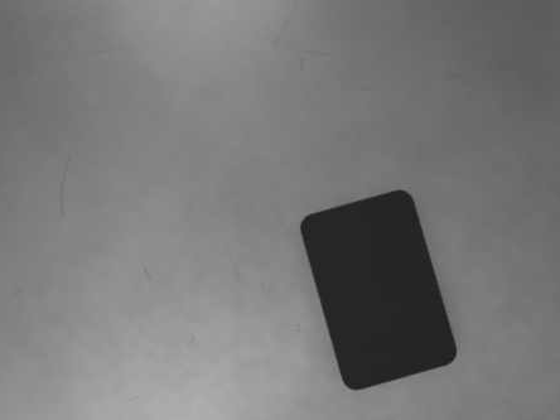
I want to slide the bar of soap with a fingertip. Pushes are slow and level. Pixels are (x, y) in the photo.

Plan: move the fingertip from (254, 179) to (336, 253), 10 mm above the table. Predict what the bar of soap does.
It slides along with almost no turn.
